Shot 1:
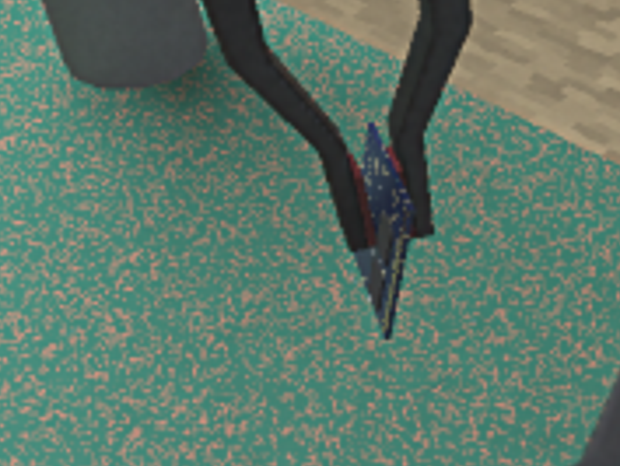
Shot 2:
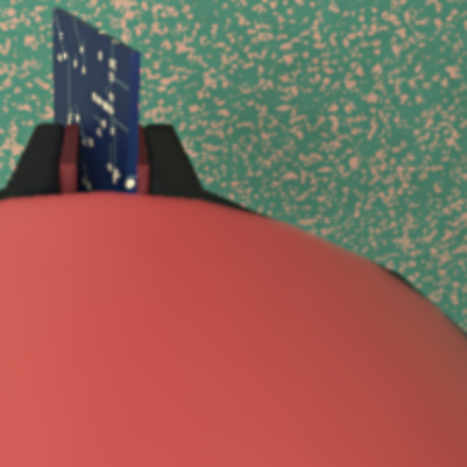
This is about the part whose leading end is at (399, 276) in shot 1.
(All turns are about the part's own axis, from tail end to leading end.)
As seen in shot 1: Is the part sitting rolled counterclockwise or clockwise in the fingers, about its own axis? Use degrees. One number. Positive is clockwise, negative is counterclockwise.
+20
